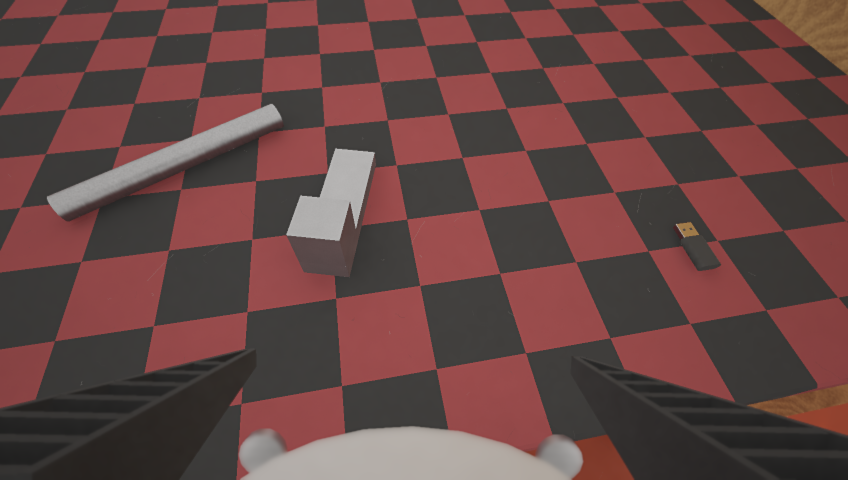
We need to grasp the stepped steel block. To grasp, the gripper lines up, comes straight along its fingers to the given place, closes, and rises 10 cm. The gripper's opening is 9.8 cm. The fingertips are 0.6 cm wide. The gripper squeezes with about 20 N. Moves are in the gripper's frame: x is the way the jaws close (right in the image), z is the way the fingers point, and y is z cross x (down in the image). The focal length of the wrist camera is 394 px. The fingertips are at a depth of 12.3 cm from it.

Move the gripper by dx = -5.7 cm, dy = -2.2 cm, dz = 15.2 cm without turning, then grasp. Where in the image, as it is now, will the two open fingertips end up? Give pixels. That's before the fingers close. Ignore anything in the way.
(262, 233) and (406, 237)

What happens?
It's held firmly, and lifts cleanly.

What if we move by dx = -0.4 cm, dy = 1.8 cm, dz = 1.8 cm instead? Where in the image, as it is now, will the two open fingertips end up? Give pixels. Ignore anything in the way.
(267, 385) and (538, 391)

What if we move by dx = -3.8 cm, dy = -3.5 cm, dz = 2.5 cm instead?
(176, 233) and (448, 241)

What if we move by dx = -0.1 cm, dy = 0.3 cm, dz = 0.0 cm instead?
(254, 366) and (568, 374)

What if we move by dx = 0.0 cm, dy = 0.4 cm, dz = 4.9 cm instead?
(302, 318) and (527, 324)

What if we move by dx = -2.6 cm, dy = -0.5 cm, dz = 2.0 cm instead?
(206, 319) and (480, 326)

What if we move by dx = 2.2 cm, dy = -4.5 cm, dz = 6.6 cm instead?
(359, 206) and (570, 213)

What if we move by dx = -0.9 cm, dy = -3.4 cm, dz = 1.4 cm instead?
(243, 243) and (534, 251)

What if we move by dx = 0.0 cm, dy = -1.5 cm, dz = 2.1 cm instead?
(280, 292) and (552, 299)
